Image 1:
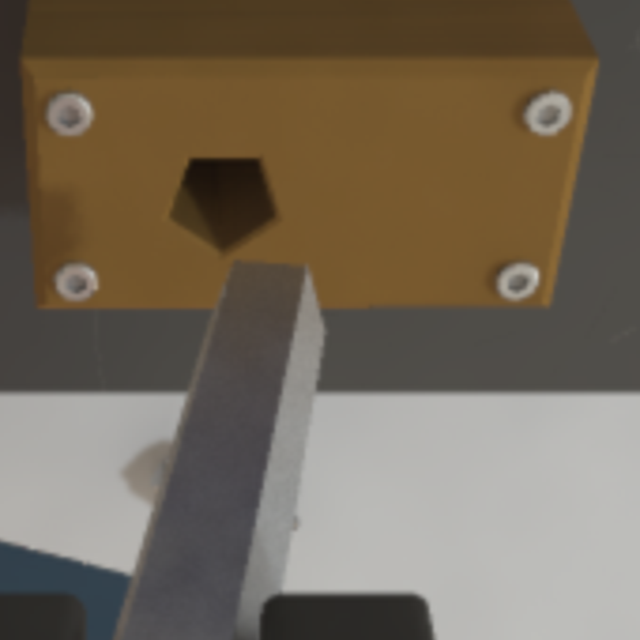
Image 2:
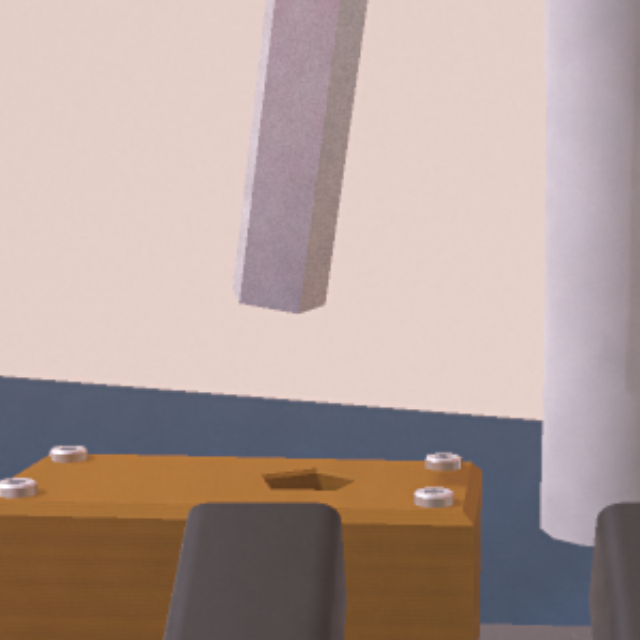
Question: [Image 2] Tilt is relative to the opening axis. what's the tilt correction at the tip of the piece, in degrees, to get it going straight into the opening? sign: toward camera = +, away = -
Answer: +8°
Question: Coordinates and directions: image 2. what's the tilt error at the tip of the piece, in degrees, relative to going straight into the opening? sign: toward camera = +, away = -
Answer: -8°
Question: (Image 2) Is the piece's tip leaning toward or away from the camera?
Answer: It's leaning away from the camera.
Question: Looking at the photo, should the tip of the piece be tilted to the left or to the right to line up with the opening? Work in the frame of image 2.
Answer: To the right.
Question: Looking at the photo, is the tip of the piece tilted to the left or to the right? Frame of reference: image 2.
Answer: To the left.
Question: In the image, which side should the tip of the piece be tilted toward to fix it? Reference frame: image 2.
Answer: Right
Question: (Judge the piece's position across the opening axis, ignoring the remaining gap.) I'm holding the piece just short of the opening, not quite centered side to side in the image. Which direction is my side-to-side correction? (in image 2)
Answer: Rightward.
